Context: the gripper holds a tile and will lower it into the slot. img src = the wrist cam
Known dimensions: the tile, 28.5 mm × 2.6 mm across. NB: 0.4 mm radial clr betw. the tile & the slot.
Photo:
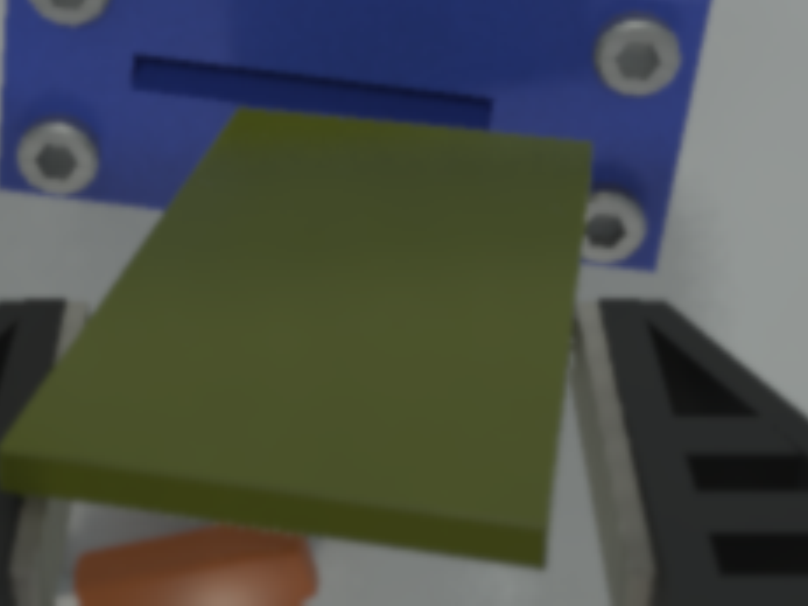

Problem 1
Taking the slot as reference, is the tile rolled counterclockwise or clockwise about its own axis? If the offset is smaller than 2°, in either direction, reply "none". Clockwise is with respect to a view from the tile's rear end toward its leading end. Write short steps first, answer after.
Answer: Across its leading end, its midline runs from [238, 120] to [592, 155]
Matched to the slot, that would run from [239, 102] to [590, 174]
So it's rolled about 6° counterclockwise
So: Counterclockwise
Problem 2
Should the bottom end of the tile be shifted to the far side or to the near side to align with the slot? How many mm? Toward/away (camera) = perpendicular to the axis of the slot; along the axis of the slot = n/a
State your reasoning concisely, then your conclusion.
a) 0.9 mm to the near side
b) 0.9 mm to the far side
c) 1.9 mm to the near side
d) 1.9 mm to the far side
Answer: Leading end at [411, 137], slot at [311, 94]
Gap along the axis ≈ 2.4 mm
Pushed straight in, it lands at [411, 122]
Its miss has a component of 20.4 px to the far side
Scale that way ≈ 10.85 px/mm
Offset = 20.4 / 10.85 = 1.9 mm
So: c
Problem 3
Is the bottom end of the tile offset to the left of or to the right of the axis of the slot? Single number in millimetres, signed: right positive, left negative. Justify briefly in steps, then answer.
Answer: Leading end at [411, 137], slot at [311, 94]
Gap along the axis ≈ 2.4 mm
Pushed straight in, it lands at [411, 122]
Its miss has a component of 102.1 px right
Scale that way ≈ 12.37 px/mm
Offset = 102.1 / 12.37 = 8.3 mm
So: 8.3
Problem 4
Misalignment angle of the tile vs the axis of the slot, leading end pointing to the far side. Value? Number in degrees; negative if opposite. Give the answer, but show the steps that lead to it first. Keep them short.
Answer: Leading end at [411, 137]
30 mm back along its center line: [339, 319]
If it were straight, that would be at [408, 397]
The difference has a component of 63.8 px to the near side
At about 13.29 px/mm, that's 63.8 / 13.29 = 4.8 mm
Its rear end leans asin(4.8 / 30) = 9° that way, so its leading end points to the far side
So: 9
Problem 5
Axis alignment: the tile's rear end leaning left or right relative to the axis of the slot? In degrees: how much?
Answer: 9° left
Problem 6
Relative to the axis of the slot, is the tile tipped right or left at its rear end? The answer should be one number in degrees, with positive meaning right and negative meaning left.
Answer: -9
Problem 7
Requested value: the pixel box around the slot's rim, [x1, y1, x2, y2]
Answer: [130, 53, 494, 134]
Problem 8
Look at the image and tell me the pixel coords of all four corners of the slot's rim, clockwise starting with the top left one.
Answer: [133, 53], [494, 98], [488, 134], [130, 89]
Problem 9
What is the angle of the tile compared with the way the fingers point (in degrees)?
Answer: 17
